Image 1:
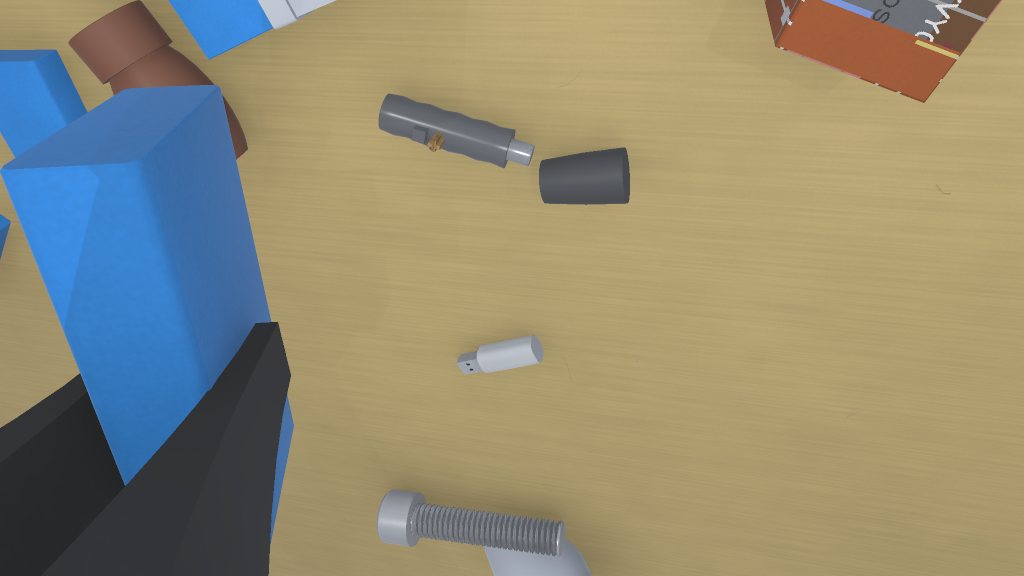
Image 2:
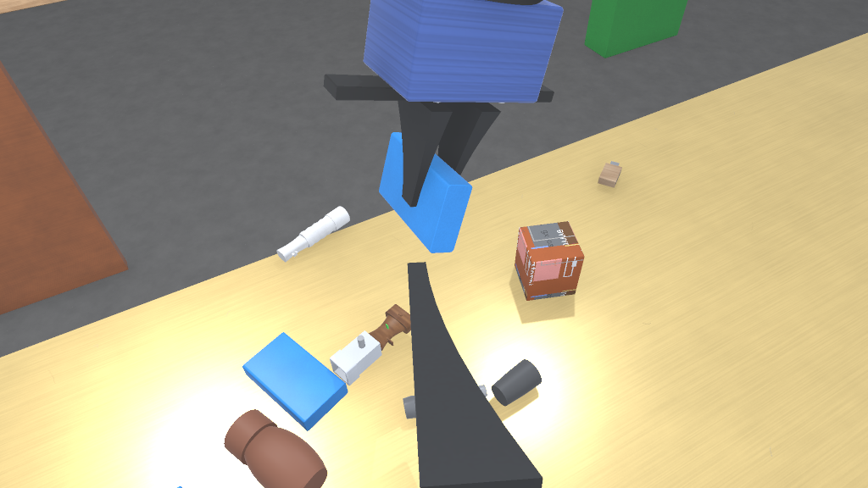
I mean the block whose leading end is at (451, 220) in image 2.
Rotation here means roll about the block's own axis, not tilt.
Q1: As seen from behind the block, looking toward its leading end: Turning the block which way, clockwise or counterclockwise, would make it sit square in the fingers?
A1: clockwise

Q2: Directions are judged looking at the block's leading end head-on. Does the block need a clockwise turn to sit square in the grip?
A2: no

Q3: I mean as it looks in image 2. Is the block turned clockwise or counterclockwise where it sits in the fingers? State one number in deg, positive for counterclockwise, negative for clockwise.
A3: -5
